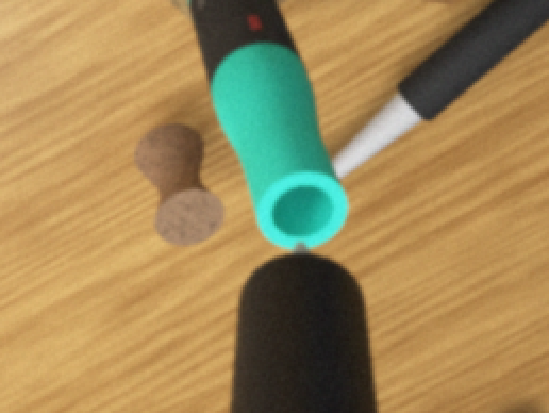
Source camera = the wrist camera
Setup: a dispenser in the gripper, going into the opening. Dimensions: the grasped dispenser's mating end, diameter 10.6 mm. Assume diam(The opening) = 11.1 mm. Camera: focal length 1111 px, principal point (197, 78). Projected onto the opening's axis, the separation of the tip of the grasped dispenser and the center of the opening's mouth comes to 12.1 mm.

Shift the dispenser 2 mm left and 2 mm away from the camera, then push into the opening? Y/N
No. That move goes the wrong way. Tilt the dispenser's tail end 8.0° right and 9.8° away from the camera, pivoting on its tip. Move the dispenser 2 mm right and 2 mm away from the camera. Then push it straight in.
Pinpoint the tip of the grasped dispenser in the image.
(300, 246)
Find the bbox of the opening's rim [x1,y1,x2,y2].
[271, 184, 333, 237]
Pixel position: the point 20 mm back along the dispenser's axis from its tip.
(301, 312)
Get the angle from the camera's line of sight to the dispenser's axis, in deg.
28.9
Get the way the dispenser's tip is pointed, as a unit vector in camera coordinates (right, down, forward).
[0.08, -0.35, 0.93]
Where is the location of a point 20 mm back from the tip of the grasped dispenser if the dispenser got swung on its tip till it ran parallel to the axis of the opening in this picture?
(325, 325)
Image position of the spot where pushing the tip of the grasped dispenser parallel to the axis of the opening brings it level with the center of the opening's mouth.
(287, 206)
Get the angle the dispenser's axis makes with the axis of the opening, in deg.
12.6
